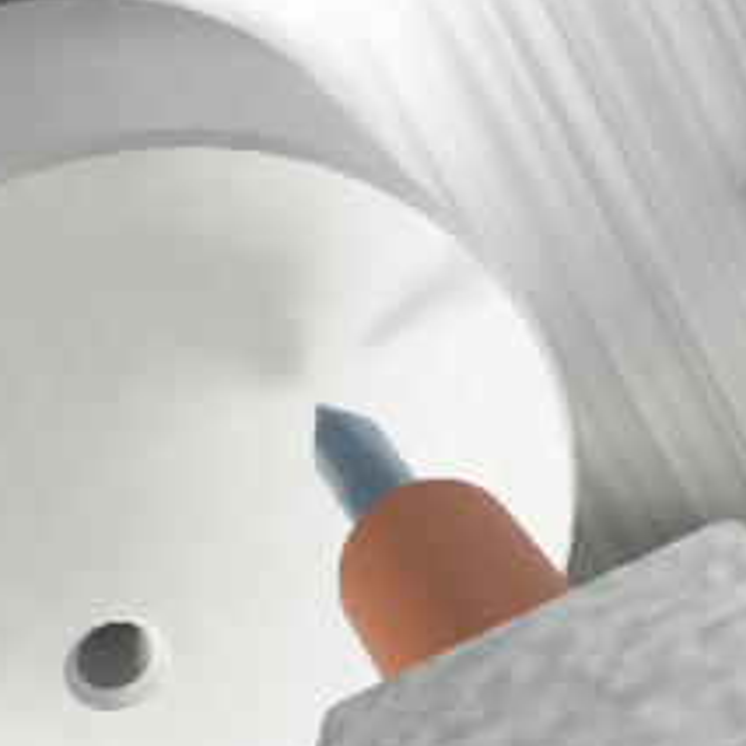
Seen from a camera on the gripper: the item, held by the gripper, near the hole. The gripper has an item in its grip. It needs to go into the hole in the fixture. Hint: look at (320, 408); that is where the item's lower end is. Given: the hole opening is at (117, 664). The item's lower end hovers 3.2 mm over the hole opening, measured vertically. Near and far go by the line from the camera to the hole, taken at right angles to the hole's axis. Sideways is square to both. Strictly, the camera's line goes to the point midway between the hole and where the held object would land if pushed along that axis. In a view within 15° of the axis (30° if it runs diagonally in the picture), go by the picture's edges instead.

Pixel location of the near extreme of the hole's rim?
(102, 634)
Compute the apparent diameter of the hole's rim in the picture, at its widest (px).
79 px
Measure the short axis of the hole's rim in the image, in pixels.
66 px
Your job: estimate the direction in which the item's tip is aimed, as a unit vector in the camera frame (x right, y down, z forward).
[-0.17, -0.16, 0.97]
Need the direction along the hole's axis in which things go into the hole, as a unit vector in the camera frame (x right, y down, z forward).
[-0.22, -0.27, 0.94]
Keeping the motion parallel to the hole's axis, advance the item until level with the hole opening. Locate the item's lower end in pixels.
(304, 383)
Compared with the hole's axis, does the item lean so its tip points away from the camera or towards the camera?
Away
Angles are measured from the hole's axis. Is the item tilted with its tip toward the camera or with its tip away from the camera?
It's tilted 7° with its tip away from the camera.
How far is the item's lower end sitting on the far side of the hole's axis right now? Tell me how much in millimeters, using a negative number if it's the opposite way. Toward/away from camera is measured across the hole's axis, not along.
-11.8
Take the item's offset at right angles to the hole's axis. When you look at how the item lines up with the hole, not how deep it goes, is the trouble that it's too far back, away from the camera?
No
